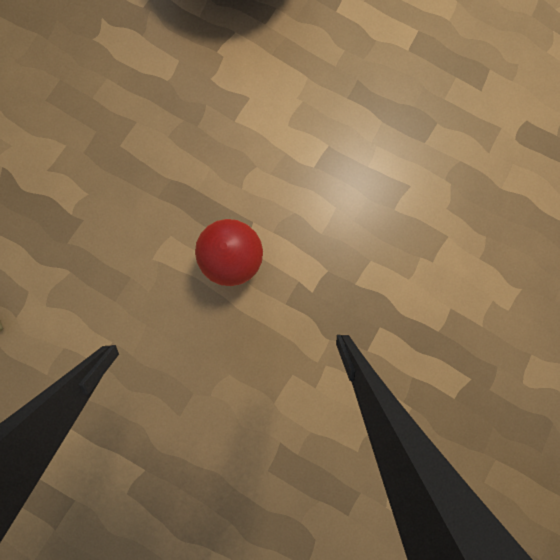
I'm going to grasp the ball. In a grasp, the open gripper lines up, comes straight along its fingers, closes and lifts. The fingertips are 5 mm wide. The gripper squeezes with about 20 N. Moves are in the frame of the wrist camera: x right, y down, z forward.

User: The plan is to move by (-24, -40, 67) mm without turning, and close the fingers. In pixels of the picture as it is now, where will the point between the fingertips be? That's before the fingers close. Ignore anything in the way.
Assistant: (212, 256)

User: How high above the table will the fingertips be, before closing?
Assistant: 22 mm

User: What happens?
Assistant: It's held firmly, and lifts cleanly.
